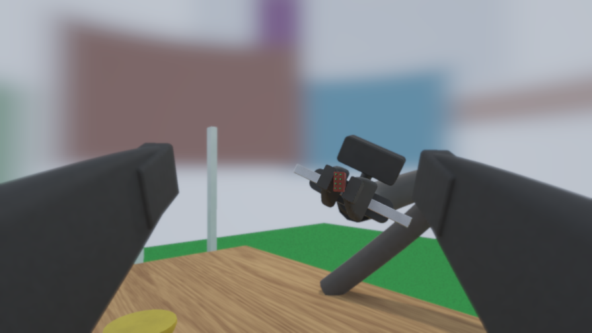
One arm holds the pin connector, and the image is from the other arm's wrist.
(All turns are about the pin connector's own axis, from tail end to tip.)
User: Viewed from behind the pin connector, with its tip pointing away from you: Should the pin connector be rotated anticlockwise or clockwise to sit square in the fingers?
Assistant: Anticlockwise

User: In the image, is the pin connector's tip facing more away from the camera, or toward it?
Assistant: Toward

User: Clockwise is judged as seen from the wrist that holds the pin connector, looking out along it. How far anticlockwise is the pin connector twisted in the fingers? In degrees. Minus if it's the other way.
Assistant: -23
